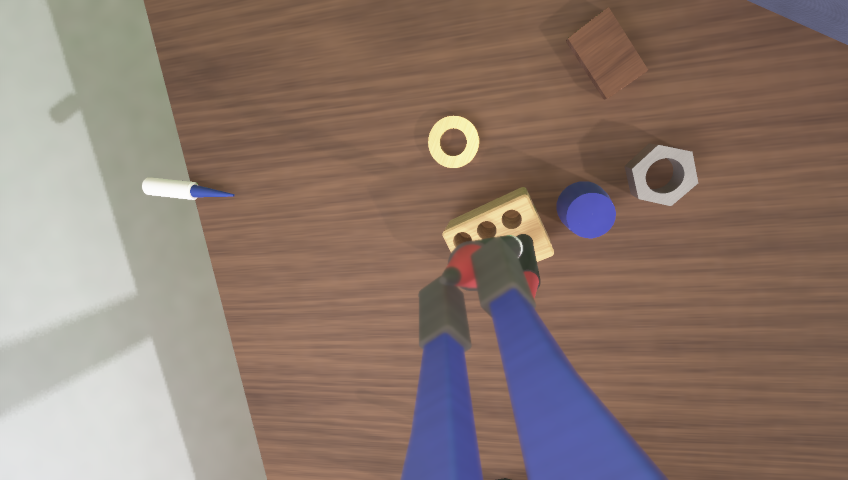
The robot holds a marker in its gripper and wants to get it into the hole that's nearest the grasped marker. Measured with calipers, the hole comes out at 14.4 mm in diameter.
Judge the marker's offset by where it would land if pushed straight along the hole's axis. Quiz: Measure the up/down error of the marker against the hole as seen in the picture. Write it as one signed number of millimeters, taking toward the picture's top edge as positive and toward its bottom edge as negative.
+3 mm

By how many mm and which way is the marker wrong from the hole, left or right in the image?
2 mm left

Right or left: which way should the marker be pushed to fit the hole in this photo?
It should be pushed to the right.

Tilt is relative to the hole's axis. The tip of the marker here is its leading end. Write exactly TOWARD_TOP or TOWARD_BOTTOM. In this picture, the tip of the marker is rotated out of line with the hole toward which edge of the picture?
TOWARD_BOTTOM

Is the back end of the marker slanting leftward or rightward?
It slants leftward.

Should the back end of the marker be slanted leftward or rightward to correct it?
It should be slanted rightward.

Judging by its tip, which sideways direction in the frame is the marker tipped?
Right
